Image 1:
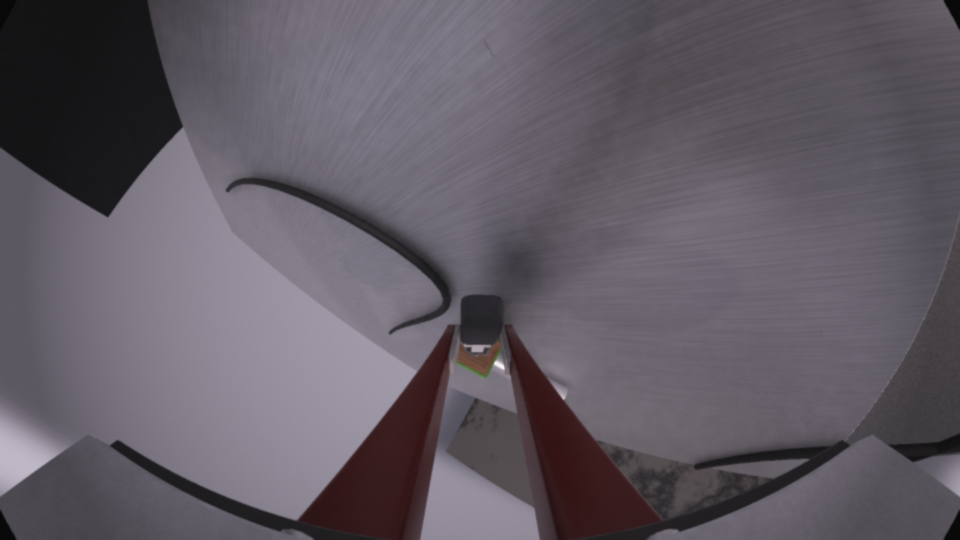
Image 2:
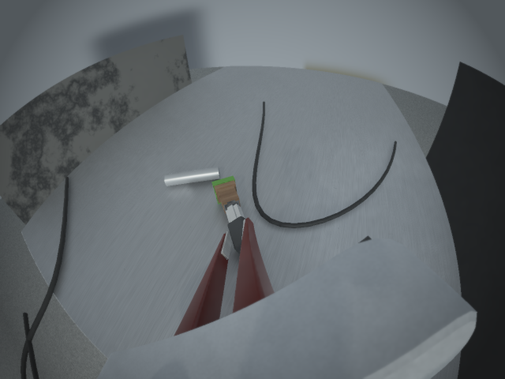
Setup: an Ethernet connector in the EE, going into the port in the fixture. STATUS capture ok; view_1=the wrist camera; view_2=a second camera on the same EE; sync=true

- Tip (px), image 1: [477, 340]
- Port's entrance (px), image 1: [477, 342]
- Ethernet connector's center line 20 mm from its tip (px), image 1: [479, 327]
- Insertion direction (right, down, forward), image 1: [0.00, 0.46, 0.89]
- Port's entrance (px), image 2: [231, 206]
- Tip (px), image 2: [233, 208]
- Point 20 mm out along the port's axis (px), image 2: [239, 223]
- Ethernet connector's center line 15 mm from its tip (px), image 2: [237, 222]
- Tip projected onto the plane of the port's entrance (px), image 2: [231, 206]
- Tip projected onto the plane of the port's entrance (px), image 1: [477, 342]

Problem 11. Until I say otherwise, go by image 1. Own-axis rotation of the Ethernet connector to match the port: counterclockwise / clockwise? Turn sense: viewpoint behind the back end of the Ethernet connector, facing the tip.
Clockwise

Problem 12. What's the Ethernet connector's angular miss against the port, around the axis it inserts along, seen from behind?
28 degrees counterclockwise

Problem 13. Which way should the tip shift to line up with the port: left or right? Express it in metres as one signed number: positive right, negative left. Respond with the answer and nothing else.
0.0000

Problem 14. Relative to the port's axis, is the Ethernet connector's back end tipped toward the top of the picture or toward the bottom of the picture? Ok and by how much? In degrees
0 degrees

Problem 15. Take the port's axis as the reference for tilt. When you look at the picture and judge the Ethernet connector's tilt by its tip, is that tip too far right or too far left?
The tip is too far left.
